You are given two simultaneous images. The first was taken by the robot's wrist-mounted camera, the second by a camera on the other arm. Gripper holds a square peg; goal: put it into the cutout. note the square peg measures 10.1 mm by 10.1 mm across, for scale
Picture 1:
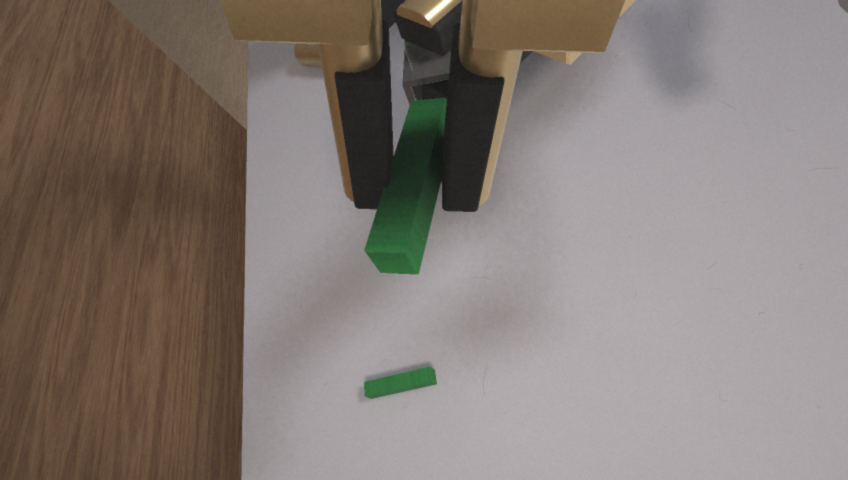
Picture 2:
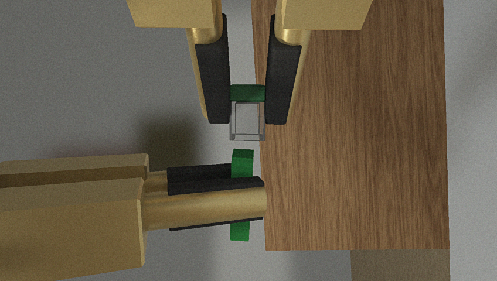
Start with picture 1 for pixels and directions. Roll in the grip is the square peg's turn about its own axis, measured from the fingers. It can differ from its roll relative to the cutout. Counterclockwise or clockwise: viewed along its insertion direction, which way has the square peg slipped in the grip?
It has slipped counterclockwise in the grip.
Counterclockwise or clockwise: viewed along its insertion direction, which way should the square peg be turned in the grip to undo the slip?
It should be turned clockwise in the grip.
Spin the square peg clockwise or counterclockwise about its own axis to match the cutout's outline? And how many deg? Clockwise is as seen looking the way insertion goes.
clockwise, 2°
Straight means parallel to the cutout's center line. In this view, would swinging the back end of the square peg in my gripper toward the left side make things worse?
Yes
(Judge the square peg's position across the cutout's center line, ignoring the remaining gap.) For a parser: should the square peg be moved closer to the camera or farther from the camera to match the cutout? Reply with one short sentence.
It should be moved farther from the camera.
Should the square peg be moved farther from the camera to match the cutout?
Yes
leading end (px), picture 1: (433, 112)
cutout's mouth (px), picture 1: (434, 98)
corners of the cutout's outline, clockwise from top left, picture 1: (411, 87), (449, 80), (456, 108), (421, 115)
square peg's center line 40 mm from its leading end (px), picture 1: (400, 230)
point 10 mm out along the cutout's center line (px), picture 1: (434, 123)
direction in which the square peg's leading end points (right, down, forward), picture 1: [0.20, -0.84, 0.51]
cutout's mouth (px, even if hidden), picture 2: (247, 137)
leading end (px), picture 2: (243, 153)
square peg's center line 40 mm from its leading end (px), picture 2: (240, 221)
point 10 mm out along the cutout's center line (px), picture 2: (246, 157)
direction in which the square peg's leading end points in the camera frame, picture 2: [0.04, -0.91, -0.40]
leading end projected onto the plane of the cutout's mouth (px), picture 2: (243, 137)
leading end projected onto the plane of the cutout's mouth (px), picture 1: (433, 93)
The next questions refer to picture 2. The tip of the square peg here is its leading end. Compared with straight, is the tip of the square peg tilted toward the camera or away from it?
The tip is tilted 11° toward the camera.
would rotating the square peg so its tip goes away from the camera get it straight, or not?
yes
